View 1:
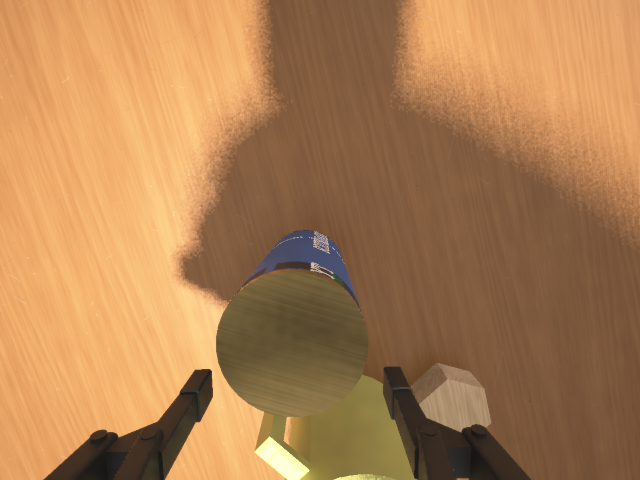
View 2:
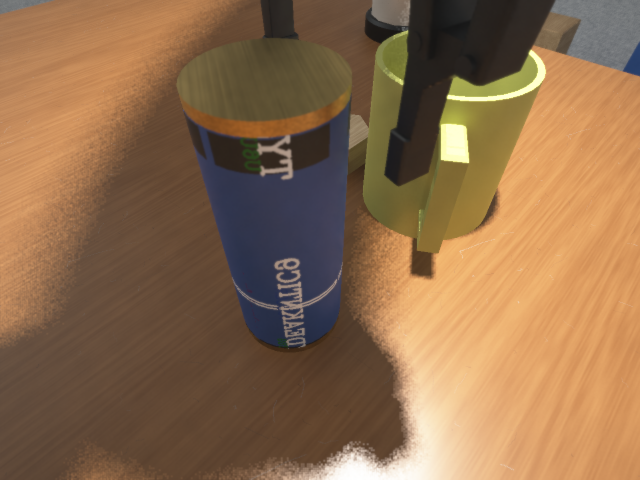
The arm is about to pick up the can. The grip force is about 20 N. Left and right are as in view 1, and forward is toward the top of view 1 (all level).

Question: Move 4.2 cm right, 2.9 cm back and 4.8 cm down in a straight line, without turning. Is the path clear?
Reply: Yes
